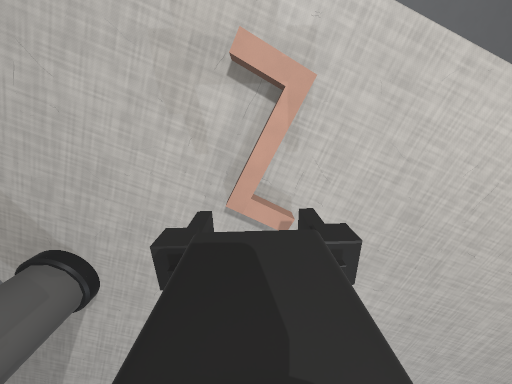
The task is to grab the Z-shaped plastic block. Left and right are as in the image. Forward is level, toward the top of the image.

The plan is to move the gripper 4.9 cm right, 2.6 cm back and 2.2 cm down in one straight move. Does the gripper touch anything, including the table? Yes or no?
No

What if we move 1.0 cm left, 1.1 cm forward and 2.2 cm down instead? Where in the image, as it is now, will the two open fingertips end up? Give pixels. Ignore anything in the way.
[206, 202] and [283, 199]

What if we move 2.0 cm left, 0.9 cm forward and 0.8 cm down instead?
[192, 209] and [275, 207]

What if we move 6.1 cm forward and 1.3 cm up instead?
[203, 155] and [308, 153]

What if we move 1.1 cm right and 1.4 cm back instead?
[226, 236] and [308, 234]

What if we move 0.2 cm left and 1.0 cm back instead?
[211, 232] and [294, 230]

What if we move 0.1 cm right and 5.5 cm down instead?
[223, 200] and [288, 198]

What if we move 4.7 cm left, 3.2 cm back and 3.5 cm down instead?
[179, 234] and [246, 232]

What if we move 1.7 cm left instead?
[194, 223] and [279, 220]
